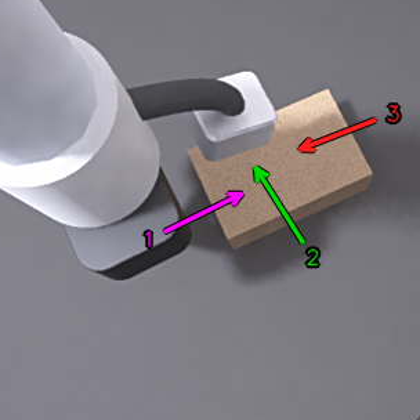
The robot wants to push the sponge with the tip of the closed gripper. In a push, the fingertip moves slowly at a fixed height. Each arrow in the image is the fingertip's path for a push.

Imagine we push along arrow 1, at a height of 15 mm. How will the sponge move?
It slides along with almost no turn.
